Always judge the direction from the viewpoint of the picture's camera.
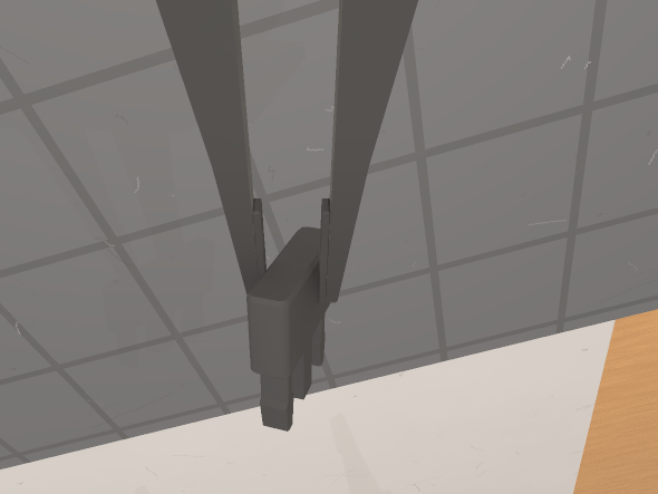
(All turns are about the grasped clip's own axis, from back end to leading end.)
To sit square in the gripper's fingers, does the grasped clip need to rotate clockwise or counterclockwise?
Counterclockwise

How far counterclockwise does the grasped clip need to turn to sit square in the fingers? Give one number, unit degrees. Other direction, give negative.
+19
